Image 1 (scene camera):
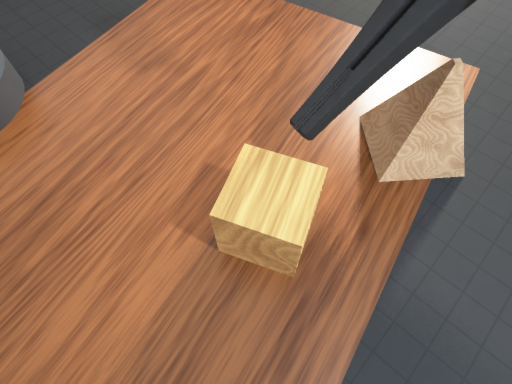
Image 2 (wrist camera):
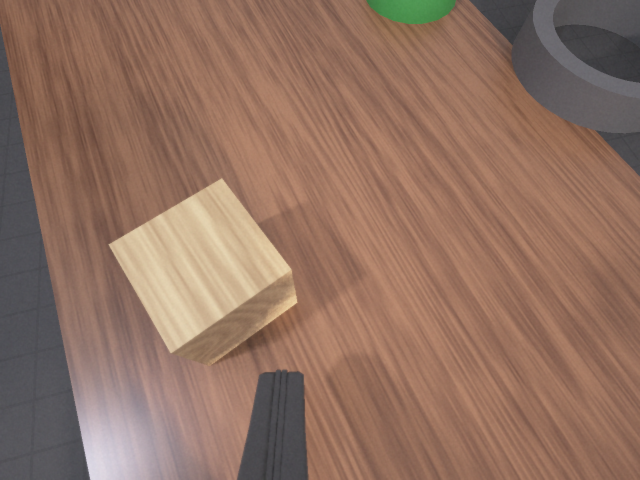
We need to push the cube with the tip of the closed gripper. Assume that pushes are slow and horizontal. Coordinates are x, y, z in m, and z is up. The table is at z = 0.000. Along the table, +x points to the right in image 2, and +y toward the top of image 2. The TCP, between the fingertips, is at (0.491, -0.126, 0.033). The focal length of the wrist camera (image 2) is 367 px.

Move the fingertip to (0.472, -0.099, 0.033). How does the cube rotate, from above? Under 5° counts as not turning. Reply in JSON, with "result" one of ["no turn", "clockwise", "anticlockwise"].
{"result": "no turn"}

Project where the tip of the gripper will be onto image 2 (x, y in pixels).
(229, 300)

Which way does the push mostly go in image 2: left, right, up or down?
up
